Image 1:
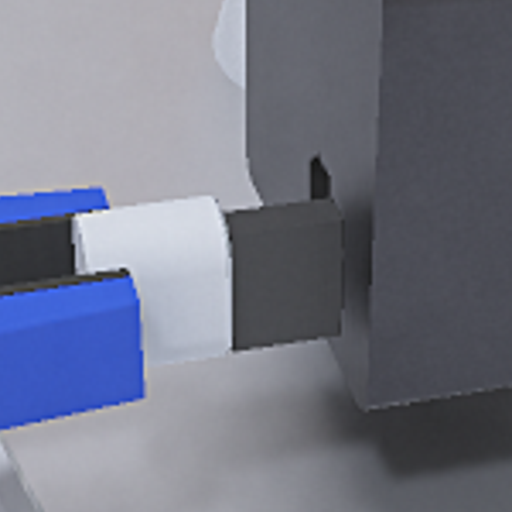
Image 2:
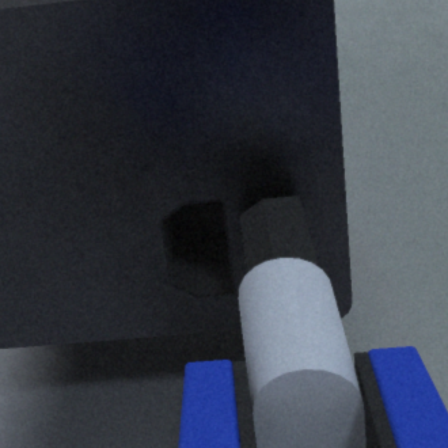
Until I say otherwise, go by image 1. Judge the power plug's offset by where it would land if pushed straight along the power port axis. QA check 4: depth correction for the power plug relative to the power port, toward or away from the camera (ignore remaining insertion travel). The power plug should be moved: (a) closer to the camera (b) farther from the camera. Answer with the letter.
b
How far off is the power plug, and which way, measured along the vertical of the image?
5.4 mm toward the bottom
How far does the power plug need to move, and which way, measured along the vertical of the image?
5.4 mm toward the top
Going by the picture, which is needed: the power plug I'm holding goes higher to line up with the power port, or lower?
higher
